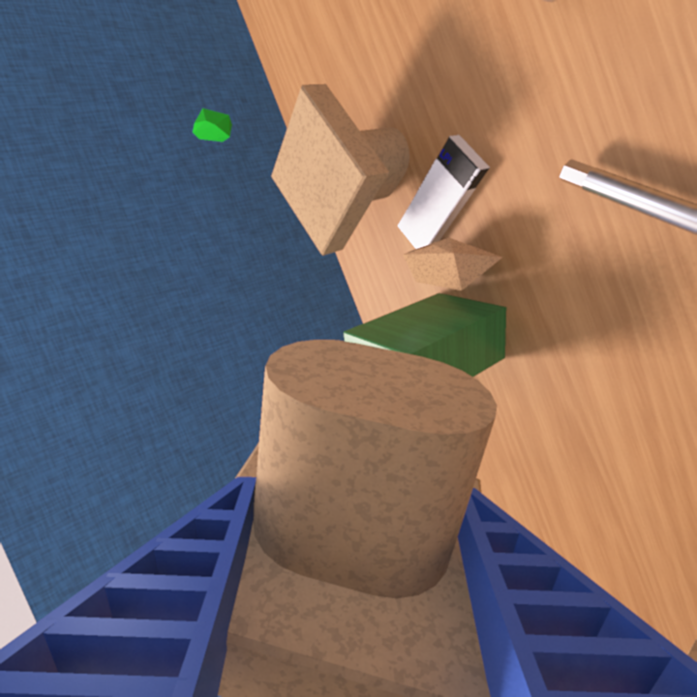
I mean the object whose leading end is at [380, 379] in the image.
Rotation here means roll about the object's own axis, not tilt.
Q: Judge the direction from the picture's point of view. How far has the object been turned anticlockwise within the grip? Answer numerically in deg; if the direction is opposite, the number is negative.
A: -11

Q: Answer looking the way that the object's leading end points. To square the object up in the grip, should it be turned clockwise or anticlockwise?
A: Clockwise

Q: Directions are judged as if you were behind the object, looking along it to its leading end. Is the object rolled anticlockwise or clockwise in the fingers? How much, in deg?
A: Anticlockwise, 11°

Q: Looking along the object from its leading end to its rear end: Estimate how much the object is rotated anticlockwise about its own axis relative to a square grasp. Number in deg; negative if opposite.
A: -11
